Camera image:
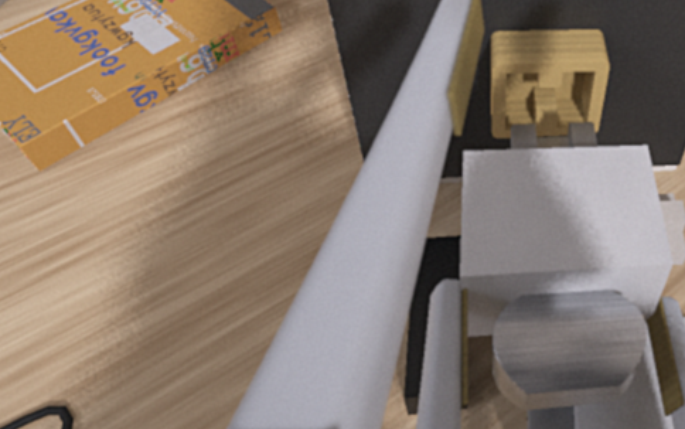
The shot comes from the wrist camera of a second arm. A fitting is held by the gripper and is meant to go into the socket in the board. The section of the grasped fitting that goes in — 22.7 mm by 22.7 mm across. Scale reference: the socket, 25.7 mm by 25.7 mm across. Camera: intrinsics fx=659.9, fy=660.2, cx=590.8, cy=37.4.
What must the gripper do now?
Move the fitting 1.1 mm right and 1.9 mm to the near side. Then guide it straight in.

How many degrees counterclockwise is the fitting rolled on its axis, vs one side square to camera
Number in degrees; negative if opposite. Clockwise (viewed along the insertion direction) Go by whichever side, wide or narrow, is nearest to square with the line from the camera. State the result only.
-6

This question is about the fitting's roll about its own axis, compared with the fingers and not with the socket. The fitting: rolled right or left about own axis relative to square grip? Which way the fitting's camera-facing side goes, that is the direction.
left
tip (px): (550,146)
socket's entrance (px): (548,101)
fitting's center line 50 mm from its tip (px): (565,321)
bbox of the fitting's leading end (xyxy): [511, 122, 591, 169]
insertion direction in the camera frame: [-0.14, -0.69, 0.71]
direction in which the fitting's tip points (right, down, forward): [-0.11, -0.70, 0.71]
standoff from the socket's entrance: 15.1 mm
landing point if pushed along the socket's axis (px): (545,106)
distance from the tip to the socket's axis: 2.2 mm
